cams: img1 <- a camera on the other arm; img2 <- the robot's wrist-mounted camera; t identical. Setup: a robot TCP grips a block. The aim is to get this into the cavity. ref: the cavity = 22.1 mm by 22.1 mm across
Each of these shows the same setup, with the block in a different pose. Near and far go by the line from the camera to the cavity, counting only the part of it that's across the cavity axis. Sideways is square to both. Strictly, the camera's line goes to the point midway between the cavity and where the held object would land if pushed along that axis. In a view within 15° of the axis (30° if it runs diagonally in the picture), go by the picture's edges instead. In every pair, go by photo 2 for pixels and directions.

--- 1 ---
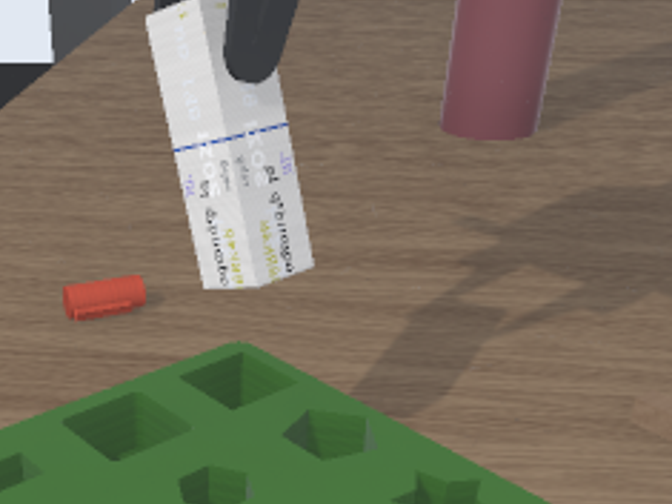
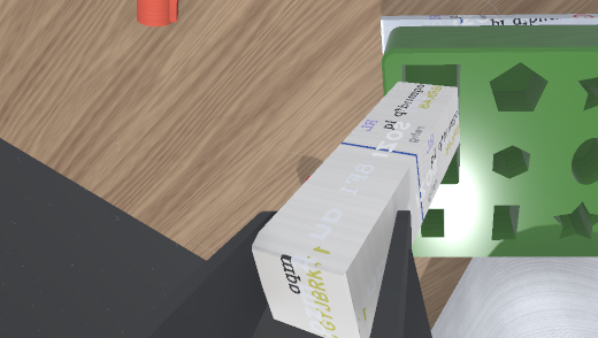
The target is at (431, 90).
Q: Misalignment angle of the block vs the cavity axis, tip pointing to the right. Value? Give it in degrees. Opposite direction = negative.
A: 19
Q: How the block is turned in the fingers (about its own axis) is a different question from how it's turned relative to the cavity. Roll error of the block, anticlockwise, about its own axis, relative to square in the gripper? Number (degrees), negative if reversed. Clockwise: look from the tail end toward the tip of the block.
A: 4
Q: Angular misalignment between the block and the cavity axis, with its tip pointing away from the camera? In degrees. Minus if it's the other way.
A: 0
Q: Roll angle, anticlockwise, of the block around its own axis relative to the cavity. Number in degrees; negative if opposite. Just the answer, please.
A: 4

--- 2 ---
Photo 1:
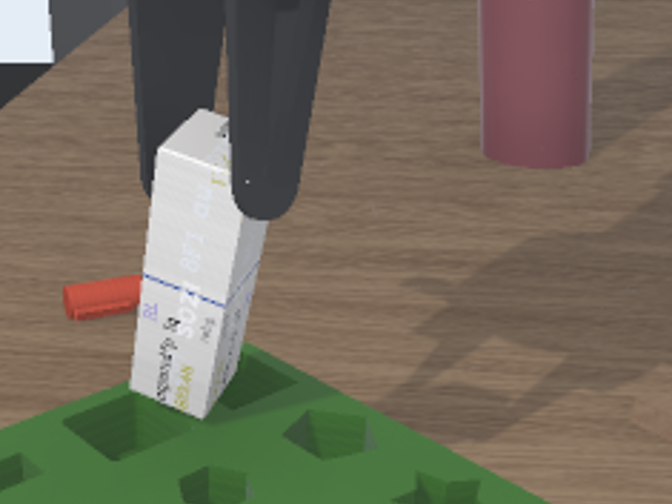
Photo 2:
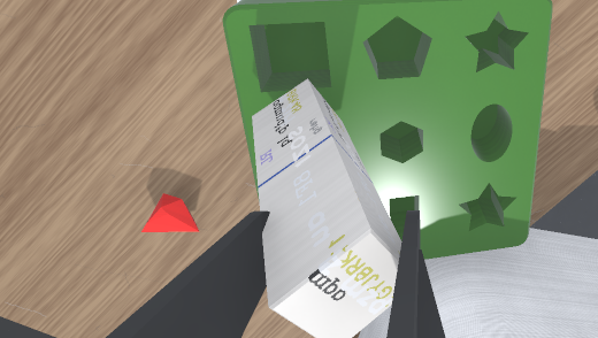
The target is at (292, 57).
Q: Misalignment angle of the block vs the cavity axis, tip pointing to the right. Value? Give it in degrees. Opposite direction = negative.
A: -15
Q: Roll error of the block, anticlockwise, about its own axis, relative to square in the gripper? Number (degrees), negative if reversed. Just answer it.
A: 27
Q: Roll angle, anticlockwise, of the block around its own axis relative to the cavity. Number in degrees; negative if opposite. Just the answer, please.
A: 27

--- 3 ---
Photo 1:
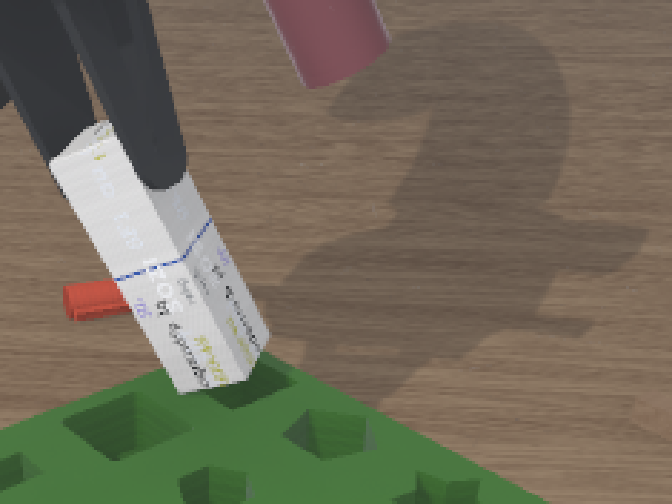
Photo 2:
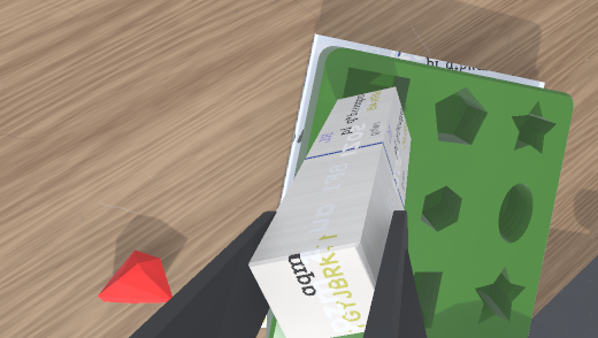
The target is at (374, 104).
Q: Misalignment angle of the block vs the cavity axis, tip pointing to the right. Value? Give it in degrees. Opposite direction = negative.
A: 21
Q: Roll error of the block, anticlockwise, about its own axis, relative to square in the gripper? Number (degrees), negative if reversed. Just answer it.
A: 13
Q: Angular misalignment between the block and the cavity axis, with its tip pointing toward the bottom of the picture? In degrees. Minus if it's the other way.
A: -15
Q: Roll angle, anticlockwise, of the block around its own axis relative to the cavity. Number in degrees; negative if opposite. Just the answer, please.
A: 29

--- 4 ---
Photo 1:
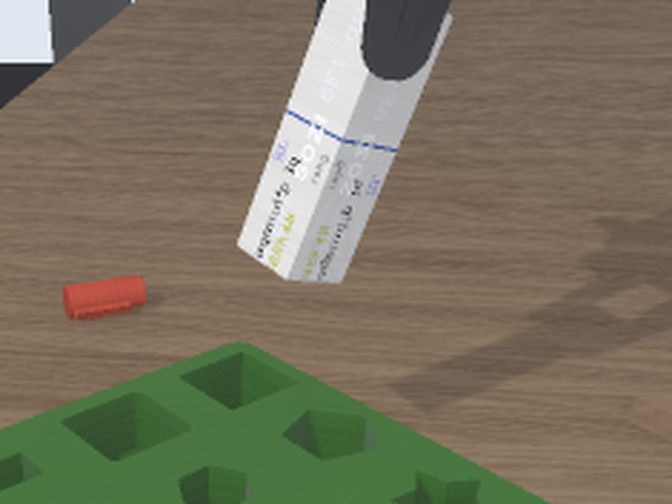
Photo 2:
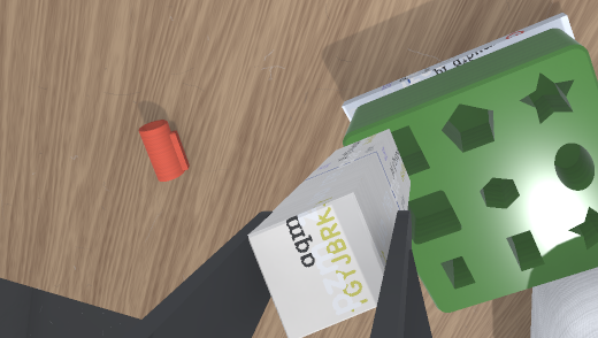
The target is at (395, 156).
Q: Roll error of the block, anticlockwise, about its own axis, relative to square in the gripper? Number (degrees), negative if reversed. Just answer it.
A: 21
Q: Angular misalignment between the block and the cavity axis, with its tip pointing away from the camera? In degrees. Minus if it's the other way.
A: 19
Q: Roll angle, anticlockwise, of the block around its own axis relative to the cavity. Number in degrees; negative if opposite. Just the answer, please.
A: -2

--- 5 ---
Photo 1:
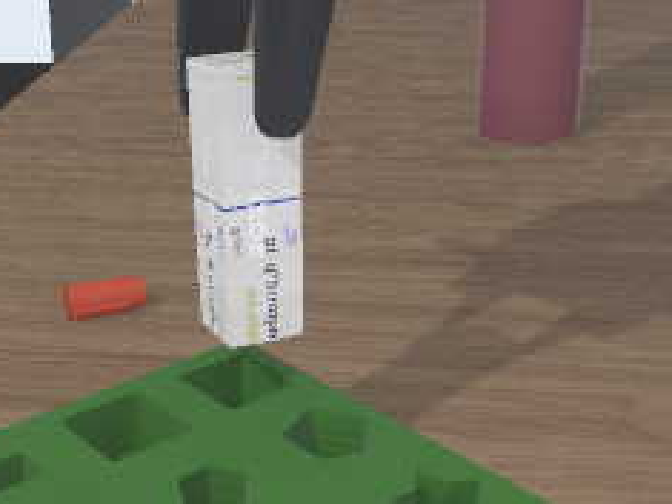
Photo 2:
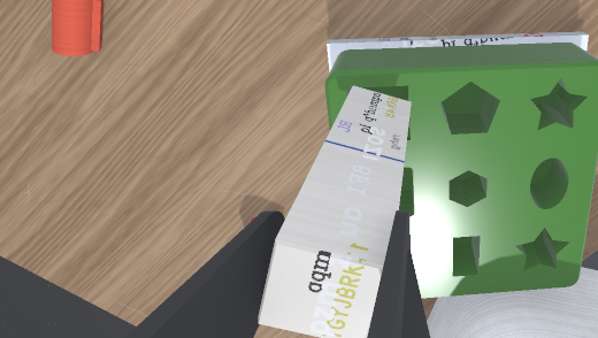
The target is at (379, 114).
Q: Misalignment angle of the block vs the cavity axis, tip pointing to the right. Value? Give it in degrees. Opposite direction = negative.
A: 5
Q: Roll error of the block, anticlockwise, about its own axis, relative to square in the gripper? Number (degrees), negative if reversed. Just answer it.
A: -18
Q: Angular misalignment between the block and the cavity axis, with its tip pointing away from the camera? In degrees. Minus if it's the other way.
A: -1
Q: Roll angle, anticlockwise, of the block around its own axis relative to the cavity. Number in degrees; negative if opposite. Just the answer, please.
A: -18

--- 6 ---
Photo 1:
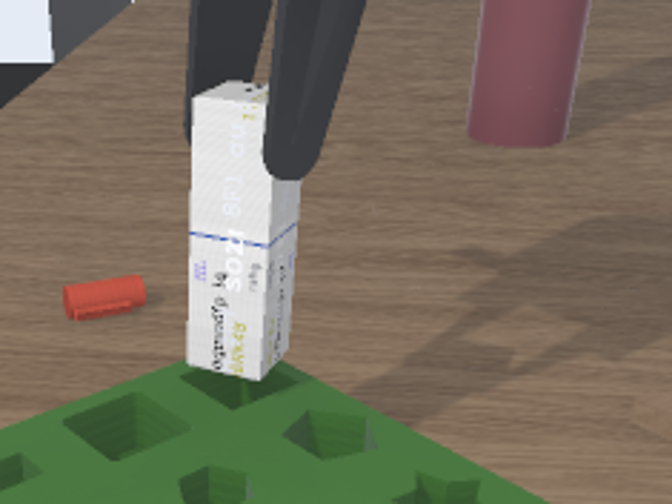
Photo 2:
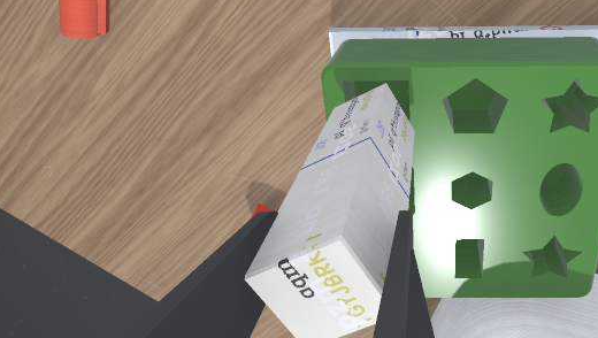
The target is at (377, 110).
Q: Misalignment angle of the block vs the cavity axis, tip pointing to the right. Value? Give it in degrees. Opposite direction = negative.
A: 1
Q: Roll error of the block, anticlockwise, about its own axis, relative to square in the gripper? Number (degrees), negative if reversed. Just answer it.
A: 26
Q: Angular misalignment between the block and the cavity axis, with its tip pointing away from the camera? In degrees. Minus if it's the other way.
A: 2
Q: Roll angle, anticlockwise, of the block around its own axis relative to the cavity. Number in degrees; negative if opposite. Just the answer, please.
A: 26
